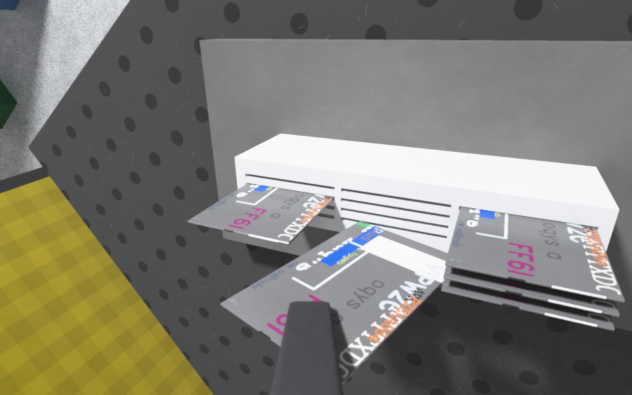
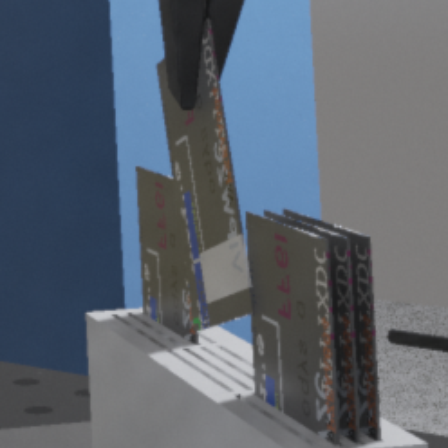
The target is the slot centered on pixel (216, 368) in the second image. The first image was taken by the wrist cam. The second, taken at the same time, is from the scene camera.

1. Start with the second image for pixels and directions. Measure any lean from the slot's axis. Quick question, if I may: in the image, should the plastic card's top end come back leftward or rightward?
It should come back 6° rightward.
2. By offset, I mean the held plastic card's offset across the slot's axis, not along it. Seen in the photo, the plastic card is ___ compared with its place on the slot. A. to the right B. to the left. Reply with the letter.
A
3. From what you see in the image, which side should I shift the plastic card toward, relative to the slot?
The left
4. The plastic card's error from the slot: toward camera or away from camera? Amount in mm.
Toward camera, 11.5 mm.
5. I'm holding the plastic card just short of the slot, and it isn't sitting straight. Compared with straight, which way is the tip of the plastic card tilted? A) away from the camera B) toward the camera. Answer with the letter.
B
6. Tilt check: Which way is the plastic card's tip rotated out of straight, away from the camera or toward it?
The tip is rotated 16° toward the camera.
